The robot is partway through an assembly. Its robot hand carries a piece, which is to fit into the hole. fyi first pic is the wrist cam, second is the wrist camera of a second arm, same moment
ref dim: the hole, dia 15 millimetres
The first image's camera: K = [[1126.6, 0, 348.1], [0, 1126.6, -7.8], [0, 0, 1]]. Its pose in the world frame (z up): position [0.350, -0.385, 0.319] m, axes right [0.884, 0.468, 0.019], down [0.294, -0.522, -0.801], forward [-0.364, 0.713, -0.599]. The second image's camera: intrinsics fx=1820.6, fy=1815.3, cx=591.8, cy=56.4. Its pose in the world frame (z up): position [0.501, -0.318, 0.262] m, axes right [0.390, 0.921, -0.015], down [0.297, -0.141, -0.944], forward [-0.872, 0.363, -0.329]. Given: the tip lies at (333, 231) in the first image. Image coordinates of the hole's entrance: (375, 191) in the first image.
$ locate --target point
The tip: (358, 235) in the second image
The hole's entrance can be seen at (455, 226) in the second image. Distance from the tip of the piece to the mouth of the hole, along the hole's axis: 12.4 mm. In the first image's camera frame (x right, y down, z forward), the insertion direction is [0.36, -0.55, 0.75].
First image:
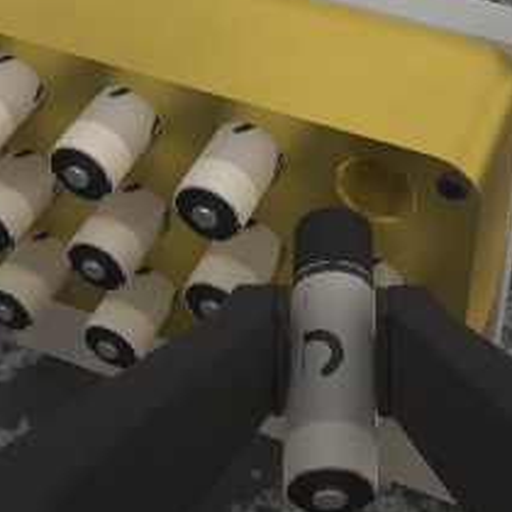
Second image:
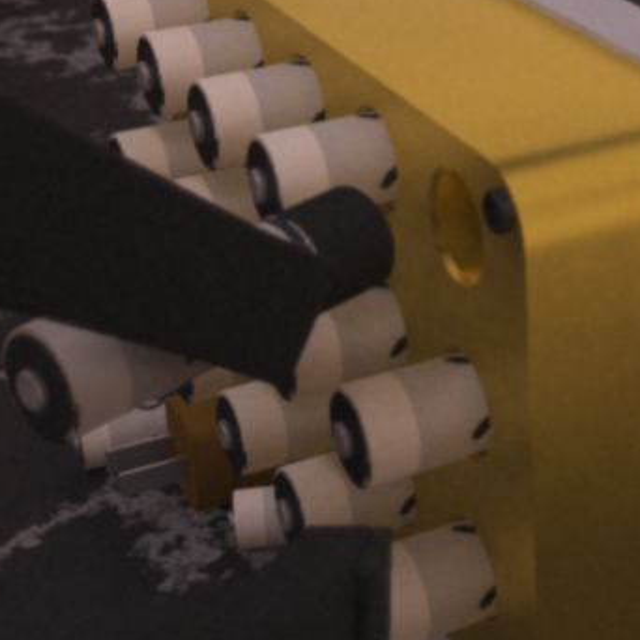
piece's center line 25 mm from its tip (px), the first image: (331, 348)
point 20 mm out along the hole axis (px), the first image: (337, 268)
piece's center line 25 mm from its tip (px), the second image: (211, 305)
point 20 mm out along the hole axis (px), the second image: (315, 259)
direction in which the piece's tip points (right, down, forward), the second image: [0.63, -0.27, 0.73]
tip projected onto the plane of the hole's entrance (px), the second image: (443, 214)
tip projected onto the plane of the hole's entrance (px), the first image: (357, 185)

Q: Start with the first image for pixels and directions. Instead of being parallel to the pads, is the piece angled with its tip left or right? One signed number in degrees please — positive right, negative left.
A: 0

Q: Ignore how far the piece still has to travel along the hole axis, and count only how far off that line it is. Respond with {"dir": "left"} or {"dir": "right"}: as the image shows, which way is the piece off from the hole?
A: {"dir": "left"}

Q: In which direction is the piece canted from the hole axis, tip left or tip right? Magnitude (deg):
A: 20° left

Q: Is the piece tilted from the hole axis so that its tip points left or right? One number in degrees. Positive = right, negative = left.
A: -20

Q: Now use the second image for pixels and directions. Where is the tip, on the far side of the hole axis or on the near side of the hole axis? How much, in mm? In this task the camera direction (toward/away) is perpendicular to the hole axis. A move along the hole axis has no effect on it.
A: 3 mm to the far side

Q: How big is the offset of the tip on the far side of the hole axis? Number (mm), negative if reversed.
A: 3
